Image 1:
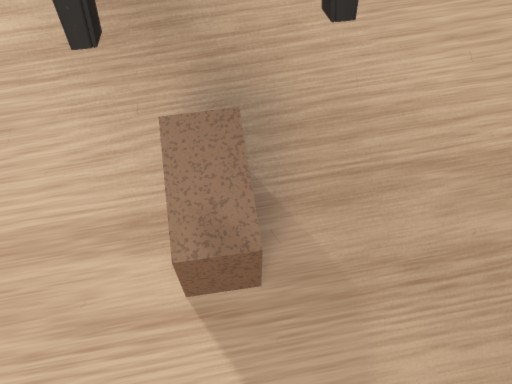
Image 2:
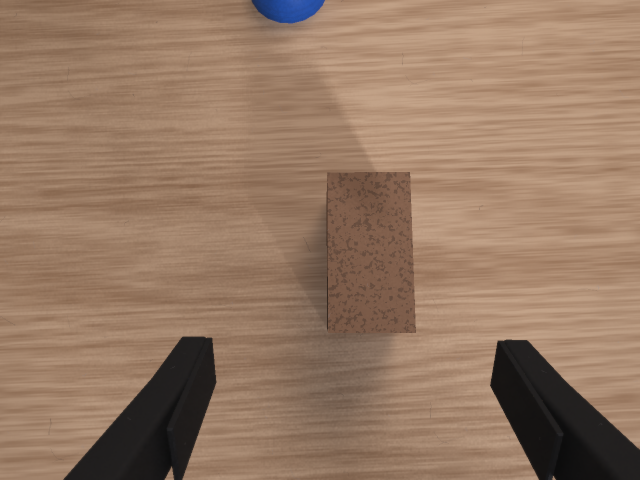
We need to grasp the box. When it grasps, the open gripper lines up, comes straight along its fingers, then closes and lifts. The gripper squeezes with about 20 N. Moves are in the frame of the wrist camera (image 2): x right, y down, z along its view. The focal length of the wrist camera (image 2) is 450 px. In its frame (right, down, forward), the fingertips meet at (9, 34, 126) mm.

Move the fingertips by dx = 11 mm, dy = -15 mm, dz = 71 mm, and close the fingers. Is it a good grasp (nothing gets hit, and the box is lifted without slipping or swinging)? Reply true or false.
true
